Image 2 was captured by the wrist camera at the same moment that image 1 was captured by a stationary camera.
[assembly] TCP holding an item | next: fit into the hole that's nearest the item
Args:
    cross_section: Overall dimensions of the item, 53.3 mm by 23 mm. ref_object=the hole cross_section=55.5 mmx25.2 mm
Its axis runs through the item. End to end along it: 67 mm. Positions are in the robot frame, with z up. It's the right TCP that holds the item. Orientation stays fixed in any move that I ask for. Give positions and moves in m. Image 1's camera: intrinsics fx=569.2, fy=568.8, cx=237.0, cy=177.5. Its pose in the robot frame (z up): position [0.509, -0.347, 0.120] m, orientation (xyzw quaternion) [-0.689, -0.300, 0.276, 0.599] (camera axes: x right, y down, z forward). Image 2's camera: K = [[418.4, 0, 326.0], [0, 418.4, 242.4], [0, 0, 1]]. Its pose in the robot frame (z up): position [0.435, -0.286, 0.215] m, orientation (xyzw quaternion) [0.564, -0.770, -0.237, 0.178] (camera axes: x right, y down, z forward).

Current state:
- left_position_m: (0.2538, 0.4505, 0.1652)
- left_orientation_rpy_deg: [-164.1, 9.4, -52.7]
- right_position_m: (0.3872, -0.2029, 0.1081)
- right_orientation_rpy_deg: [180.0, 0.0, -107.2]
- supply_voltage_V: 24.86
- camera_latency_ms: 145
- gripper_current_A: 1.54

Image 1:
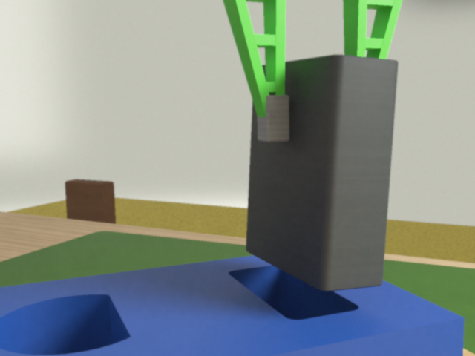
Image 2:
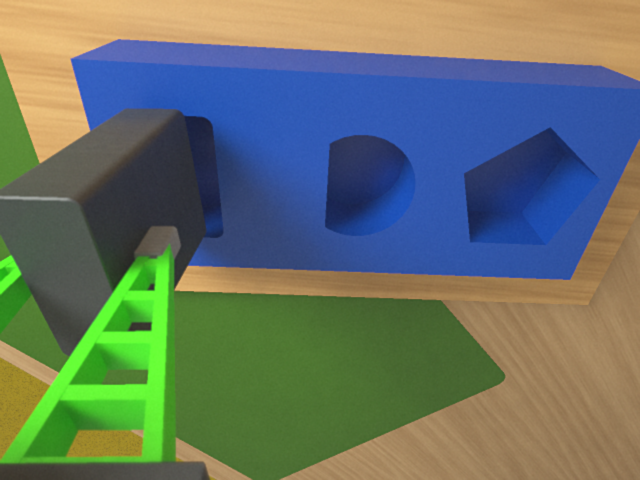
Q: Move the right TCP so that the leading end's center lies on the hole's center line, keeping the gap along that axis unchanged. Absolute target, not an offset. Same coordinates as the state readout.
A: (0.3798, -0.2052, 0.1081)
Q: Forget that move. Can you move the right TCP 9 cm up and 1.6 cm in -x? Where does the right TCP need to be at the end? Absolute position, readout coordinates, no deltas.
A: (0.3712, -0.2029, 0.1981)
